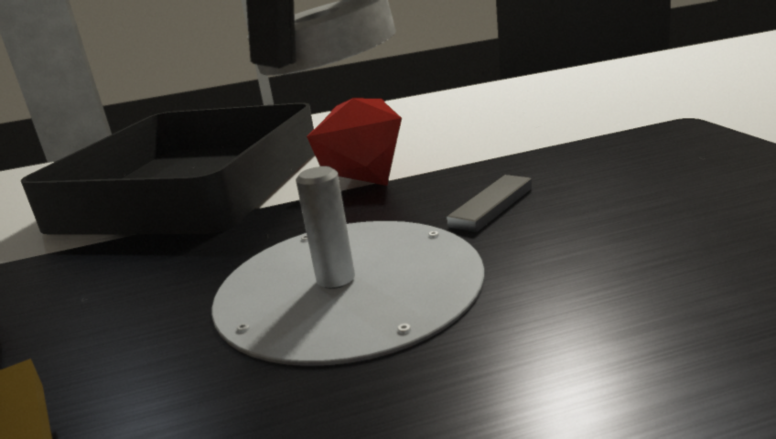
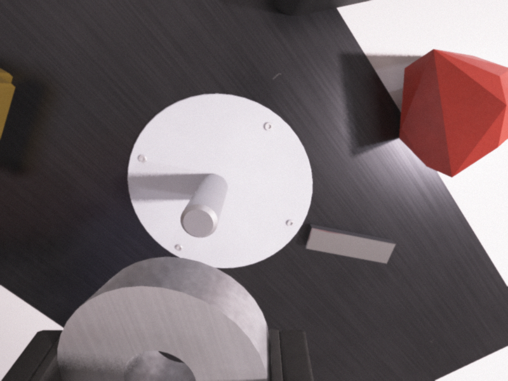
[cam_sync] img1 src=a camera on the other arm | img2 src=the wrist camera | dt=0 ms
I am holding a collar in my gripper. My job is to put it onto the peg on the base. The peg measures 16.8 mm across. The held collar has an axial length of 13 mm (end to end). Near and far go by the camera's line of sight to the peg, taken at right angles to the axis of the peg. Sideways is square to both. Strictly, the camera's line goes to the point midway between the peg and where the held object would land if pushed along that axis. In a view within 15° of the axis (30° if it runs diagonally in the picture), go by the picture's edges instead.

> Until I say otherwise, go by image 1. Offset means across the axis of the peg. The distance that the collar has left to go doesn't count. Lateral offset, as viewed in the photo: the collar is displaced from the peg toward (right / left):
Right
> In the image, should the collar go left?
Yes
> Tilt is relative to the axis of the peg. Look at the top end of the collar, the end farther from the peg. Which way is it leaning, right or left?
Left
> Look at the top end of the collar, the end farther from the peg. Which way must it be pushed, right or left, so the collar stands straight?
Right
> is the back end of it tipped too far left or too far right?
left
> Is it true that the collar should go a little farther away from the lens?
Yes
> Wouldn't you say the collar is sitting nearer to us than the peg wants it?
Yes
